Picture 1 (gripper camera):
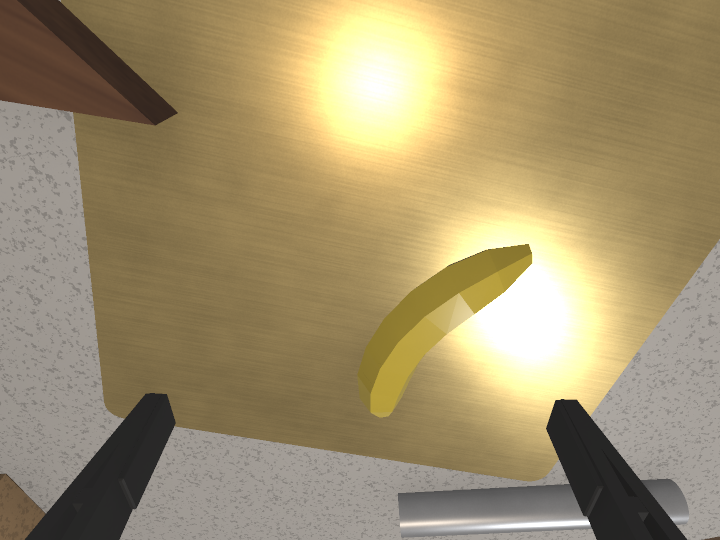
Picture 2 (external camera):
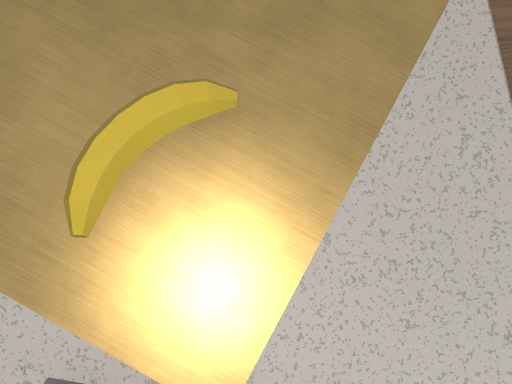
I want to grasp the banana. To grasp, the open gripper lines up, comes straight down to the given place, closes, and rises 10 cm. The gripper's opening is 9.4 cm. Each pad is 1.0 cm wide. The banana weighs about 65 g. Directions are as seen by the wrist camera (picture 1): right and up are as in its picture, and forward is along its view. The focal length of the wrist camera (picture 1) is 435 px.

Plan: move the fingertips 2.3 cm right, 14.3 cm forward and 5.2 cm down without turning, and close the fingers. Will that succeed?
No.

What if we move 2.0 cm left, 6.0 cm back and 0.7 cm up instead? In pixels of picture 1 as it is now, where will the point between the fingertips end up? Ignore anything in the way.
[184, 522]
